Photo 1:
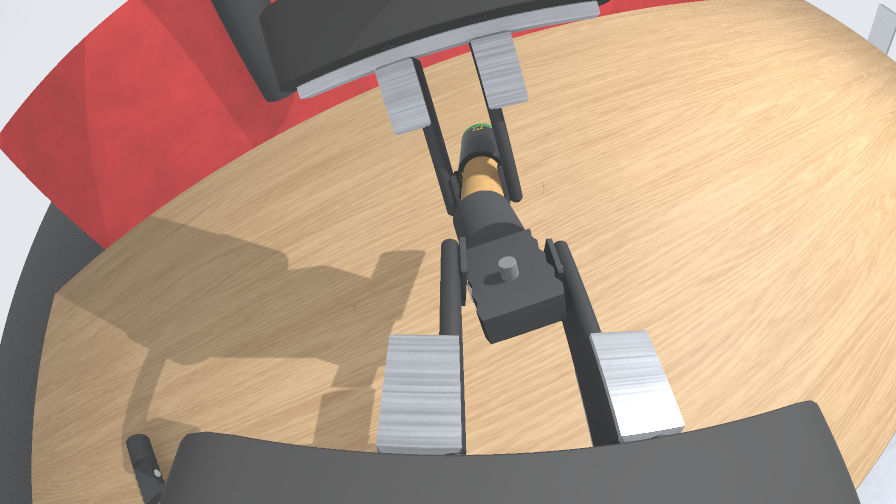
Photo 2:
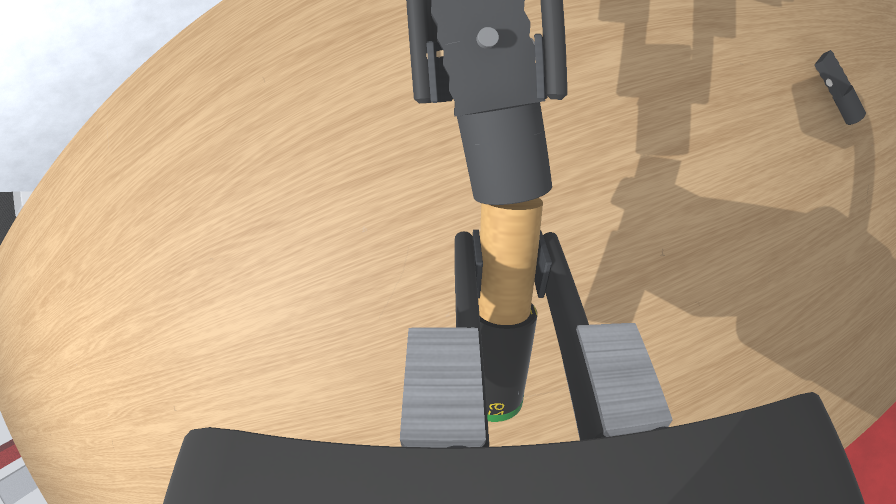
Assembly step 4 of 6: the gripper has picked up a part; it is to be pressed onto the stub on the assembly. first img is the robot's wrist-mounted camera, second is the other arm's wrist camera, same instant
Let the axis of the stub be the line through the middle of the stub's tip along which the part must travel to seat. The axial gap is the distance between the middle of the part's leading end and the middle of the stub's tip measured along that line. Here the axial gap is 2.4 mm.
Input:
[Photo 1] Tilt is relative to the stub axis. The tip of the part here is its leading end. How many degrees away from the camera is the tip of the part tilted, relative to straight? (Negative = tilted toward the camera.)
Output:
2°
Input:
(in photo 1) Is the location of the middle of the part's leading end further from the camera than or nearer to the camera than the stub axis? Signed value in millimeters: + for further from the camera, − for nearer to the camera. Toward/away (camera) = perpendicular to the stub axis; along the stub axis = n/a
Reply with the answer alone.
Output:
0
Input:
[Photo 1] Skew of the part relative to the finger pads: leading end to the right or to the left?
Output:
Left
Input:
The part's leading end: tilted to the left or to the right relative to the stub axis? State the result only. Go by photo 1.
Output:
Left
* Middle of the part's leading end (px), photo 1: (482, 217)
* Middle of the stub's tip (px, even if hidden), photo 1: (482, 213)
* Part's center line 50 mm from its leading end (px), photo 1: (521, 306)
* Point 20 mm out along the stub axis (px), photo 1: (482, 244)
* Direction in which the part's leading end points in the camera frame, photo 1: [-0.13, -0.58, 0.81]
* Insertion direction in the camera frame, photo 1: [0.08, -0.61, 0.79]
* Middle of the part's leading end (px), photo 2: (512, 191)
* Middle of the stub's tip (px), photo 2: (512, 199)
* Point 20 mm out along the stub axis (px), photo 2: (516, 129)
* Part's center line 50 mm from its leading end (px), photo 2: (478, 13)
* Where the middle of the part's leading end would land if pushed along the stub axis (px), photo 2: (512, 199)
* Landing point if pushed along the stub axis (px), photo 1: (482, 214)
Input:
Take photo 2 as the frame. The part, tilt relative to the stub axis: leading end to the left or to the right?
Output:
Right
